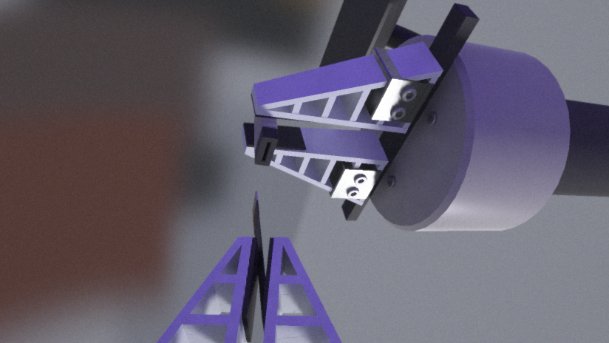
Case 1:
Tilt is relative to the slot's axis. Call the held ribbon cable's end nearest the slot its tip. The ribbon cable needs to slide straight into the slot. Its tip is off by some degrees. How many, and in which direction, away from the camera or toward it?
9.5 degrees, away from the camera.
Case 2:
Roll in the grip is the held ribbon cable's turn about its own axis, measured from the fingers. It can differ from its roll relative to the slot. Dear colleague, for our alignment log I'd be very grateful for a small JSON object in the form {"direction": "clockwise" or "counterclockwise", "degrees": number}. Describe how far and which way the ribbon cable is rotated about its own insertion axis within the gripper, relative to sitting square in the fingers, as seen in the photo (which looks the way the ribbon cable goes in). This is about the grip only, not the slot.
{"direction": "clockwise", "degrees": 11.4}
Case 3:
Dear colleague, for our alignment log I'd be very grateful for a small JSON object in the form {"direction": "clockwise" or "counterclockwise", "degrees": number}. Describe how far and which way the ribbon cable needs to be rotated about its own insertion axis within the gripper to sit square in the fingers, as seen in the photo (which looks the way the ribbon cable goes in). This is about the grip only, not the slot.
{"direction": "counterclockwise", "degrees": 11.4}
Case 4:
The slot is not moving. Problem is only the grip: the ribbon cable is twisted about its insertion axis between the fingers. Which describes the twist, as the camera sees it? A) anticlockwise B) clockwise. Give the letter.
B
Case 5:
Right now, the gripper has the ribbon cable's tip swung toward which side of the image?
Left
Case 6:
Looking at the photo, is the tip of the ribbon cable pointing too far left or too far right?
It's pointing too far left.
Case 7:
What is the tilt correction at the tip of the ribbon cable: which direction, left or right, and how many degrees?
Right, 3.4°
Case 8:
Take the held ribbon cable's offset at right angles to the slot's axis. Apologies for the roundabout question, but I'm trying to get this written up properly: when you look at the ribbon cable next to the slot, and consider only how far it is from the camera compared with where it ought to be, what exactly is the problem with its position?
It's too far from the camera
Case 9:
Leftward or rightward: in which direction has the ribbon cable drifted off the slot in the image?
Leftward
